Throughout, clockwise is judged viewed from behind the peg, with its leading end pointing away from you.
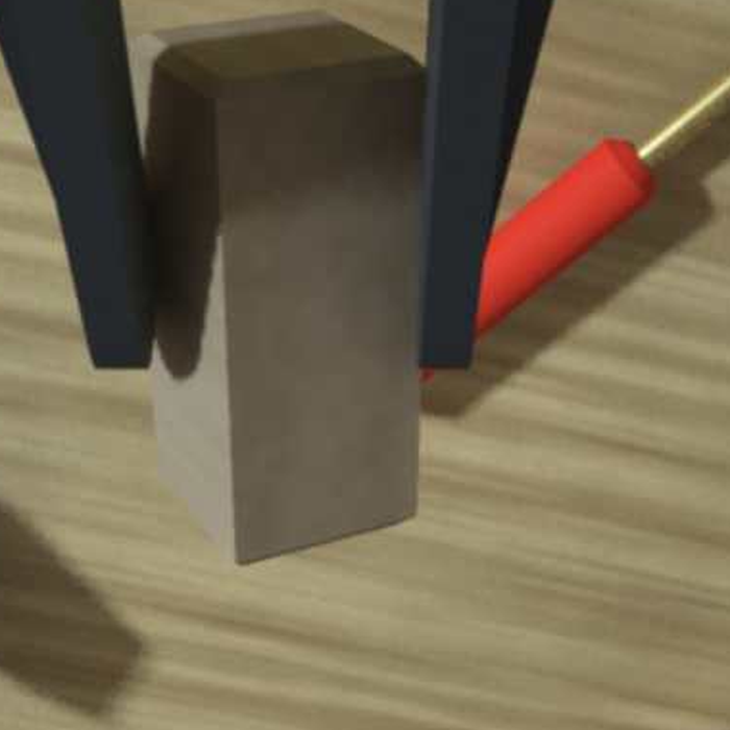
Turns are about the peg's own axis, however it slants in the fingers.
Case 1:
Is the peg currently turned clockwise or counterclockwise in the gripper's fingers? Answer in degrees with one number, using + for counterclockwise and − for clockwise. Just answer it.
27
